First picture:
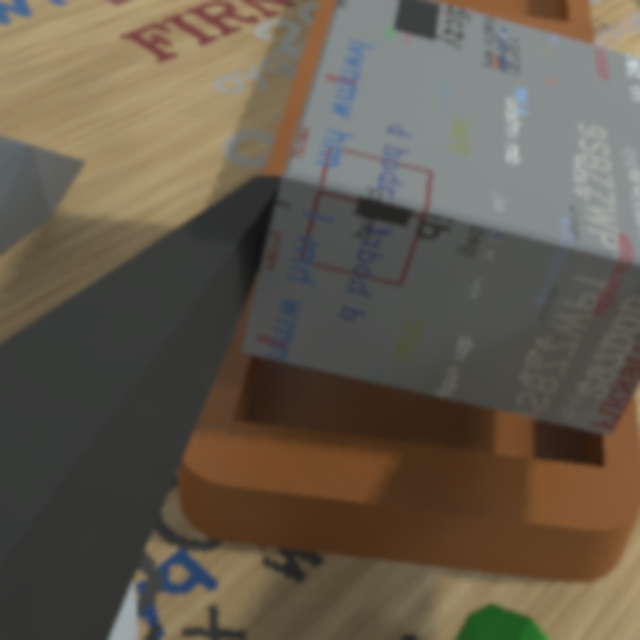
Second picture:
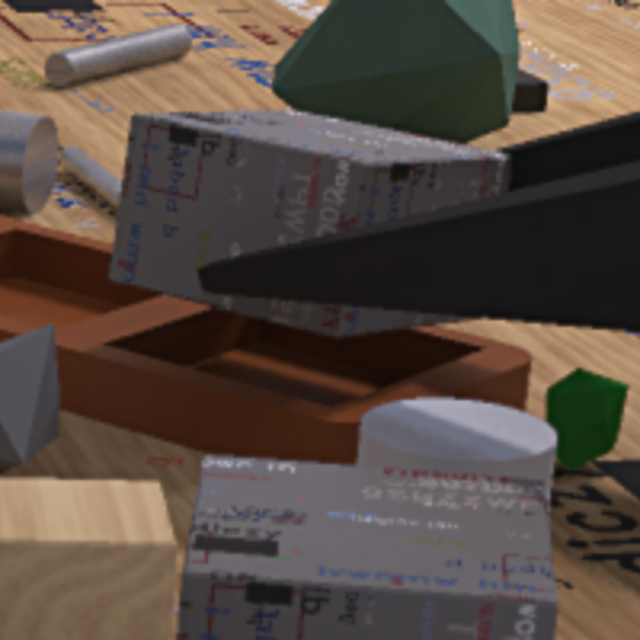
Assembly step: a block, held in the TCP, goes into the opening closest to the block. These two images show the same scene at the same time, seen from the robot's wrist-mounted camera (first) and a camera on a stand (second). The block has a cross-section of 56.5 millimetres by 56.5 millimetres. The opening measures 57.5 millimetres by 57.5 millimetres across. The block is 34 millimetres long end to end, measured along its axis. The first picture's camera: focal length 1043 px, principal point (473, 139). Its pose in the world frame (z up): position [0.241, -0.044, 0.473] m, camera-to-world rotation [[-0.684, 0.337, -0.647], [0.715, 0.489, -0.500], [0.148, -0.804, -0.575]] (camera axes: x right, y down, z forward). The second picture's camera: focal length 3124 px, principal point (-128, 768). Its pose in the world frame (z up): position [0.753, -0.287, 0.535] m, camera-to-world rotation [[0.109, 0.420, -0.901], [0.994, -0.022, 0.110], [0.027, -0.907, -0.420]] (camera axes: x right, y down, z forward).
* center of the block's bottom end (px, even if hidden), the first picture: (441, 268)
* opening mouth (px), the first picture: (433, 310)
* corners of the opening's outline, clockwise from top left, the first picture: (298, 186), (586, 227), (606, 468), (232, 420)
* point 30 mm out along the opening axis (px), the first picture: (457, 176)
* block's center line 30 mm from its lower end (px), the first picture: (492, 129)
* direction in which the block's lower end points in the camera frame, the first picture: [-0.28, 0.78, 0.56]
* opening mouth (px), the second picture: (295, 346)
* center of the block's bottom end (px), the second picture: (297, 300)
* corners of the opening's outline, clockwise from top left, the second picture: (101, 344), (263, 291), (487, 348), (331, 407)
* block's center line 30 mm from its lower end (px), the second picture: (320, 155)
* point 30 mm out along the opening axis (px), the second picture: (307, 205)
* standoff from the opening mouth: 10 mm
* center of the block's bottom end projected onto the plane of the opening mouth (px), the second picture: (293, 345)
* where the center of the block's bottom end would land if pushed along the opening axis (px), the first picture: (433, 309)

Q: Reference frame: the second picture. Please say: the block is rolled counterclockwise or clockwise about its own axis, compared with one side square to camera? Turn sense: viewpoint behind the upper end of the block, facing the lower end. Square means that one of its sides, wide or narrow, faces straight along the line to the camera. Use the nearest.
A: clockwise

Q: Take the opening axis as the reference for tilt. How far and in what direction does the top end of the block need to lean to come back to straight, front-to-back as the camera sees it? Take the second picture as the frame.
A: 7° toward the camera

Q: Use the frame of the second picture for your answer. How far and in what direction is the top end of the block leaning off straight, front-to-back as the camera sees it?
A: 7° away from the camera

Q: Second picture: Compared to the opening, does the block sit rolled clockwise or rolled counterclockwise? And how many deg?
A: 0°

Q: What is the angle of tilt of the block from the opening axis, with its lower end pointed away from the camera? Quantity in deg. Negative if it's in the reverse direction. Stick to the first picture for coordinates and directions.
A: -1

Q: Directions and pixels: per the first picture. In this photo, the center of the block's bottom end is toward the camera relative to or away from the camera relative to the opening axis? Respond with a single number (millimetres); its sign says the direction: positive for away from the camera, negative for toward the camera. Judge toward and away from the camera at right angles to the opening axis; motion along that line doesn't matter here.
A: 0
